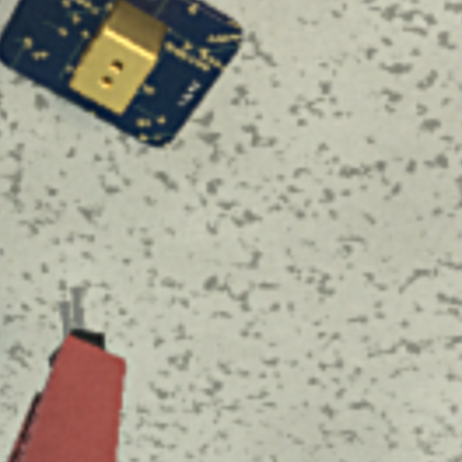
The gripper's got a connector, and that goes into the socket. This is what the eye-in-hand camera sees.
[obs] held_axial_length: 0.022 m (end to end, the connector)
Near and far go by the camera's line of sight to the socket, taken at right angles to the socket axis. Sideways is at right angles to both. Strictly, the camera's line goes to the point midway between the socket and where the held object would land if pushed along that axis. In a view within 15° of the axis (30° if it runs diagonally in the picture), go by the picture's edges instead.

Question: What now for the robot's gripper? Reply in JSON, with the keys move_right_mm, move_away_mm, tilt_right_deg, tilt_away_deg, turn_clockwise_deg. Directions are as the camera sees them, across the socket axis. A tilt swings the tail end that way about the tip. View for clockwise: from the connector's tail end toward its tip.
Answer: {"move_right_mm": -5.3, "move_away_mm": -16.8, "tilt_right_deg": -20, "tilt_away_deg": -4, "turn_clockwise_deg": -3}

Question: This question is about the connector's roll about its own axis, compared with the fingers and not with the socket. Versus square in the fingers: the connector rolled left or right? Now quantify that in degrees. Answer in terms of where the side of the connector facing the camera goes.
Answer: Unclear from this view: probably between 8° left and 25° right. A closer look or another angle would help.

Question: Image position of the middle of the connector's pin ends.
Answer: [70, 295]

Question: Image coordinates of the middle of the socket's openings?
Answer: [111, 73]

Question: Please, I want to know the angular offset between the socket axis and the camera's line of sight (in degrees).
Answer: 39°

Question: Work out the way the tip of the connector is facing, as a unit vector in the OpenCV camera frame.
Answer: [-0.29, -0.72, 0.63]

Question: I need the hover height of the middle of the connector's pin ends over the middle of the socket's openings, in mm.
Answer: 27.7 mm

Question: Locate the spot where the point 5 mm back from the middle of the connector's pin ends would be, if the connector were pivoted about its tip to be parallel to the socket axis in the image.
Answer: [61, 322]

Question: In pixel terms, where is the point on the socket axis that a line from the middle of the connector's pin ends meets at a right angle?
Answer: [61, 201]

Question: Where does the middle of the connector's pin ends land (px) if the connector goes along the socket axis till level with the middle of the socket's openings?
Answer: [114, 165]

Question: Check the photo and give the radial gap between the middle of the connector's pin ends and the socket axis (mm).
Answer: 17.6 mm
